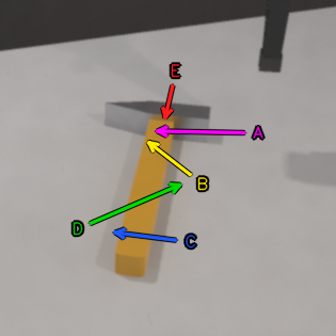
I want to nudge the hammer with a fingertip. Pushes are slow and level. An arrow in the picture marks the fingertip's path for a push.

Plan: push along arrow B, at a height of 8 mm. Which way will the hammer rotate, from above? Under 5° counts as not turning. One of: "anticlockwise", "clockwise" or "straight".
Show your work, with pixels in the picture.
The push goes from (190, 174) to (148, 142).
In the picture, it goes mostly left.
The center of mass is at (164, 127).
The push's line passes below the center of mass.
Pushing left, below the center of mass, turns it clockwise.
Answer: clockwise
